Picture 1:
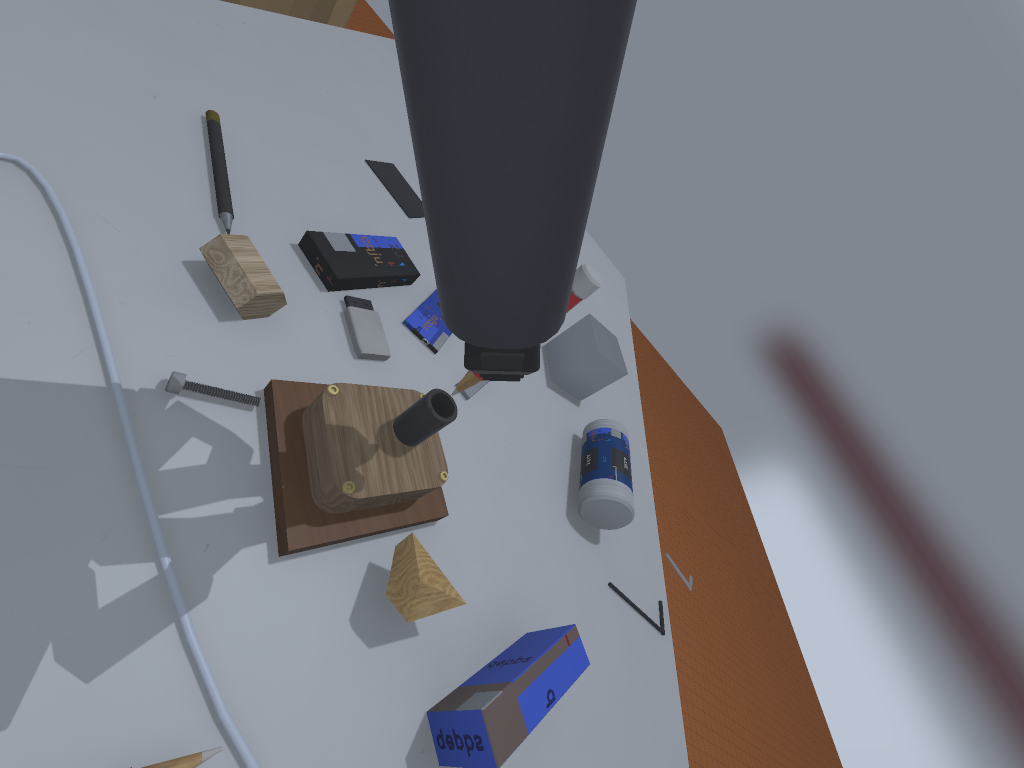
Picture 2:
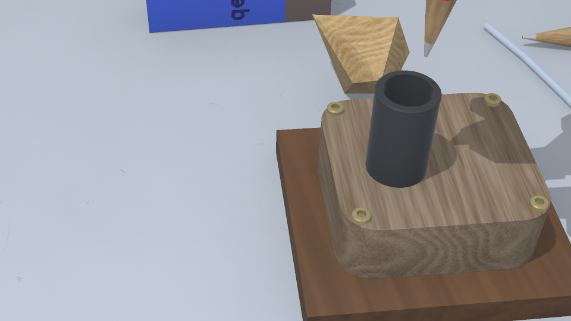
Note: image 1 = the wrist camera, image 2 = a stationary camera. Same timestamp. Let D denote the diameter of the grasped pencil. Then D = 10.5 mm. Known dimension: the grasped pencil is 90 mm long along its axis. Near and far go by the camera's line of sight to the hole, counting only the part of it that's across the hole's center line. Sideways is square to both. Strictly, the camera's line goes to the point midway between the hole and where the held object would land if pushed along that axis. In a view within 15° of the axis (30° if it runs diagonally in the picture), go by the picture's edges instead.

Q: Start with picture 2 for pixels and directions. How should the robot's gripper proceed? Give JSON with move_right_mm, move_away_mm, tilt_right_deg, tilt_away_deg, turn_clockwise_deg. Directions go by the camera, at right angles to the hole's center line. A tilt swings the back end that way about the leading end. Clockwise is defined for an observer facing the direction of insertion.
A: {"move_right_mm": -3.3, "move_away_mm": -1.7, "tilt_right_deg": -4, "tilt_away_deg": 0, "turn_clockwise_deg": 0}
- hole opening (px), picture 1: (443, 405)
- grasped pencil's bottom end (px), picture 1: (452, 394)
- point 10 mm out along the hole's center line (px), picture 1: (455, 396)
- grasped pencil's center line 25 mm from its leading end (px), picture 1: (483, 368)
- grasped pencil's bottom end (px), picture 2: (425, 56)
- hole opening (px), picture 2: (408, 90)
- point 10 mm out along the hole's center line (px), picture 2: (412, 63)
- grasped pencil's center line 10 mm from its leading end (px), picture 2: (433, 27)
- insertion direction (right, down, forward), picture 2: [-0.03, 0.72, 0.69]
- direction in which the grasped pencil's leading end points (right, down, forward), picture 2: [-0.10, 0.70, 0.70]
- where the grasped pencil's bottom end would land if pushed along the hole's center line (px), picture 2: (420, 88)
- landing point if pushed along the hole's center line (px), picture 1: (437, 405)
